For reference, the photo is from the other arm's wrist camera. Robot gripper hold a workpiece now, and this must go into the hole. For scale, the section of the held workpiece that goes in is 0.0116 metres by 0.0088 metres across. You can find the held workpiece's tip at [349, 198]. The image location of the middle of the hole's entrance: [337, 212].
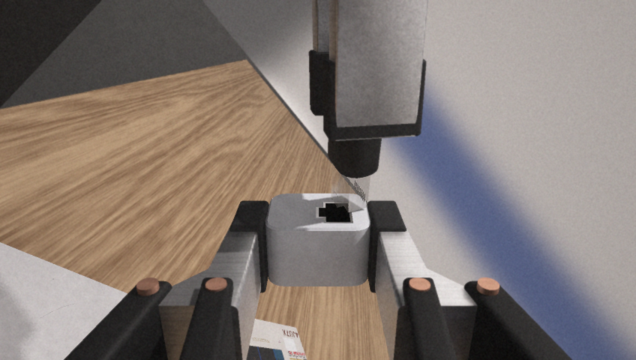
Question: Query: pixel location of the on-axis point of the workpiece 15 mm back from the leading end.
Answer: [352, 161]

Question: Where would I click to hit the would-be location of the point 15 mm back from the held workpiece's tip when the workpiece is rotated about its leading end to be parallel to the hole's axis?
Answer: [351, 155]

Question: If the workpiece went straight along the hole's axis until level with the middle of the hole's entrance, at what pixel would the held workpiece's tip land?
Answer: [349, 204]

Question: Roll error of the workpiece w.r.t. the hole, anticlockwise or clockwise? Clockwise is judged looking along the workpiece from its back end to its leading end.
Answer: Anticlockwise

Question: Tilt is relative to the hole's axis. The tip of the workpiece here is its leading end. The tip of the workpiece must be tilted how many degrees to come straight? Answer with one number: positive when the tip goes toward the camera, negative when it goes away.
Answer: +15°

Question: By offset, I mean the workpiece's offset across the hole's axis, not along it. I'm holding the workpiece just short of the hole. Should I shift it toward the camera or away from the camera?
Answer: I should shift it toward the camera.

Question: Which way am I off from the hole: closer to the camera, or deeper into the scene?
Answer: Deeper into the scene.

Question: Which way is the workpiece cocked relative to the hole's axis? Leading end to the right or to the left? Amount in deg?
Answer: Left, 1°
